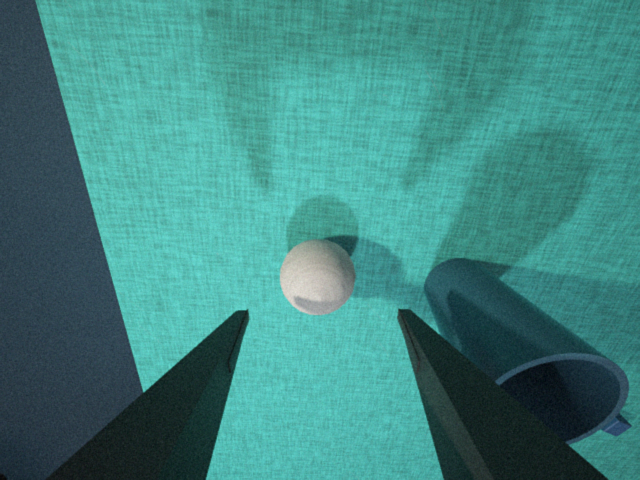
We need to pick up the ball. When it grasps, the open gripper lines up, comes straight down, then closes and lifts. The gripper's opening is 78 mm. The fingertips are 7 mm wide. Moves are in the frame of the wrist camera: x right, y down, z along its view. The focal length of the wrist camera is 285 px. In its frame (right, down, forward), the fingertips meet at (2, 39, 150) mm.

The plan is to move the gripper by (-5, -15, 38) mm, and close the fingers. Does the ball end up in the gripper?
Yes.

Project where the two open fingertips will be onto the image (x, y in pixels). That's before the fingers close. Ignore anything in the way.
(255, 276) and (373, 275)

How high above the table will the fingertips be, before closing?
29 mm

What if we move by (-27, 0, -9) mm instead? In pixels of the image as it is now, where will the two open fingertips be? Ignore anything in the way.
(188, 318) and (346, 318)

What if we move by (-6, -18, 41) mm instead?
(255, 271) and (371, 270)

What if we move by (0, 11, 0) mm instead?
(249, 335) and (397, 334)

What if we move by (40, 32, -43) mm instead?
(327, 428) and (536, 427)

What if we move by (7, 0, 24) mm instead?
(270, 303) and (398, 302)

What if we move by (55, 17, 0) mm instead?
(353, 346) and (502, 345)

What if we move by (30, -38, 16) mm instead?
(307, 242) and (442, 241)
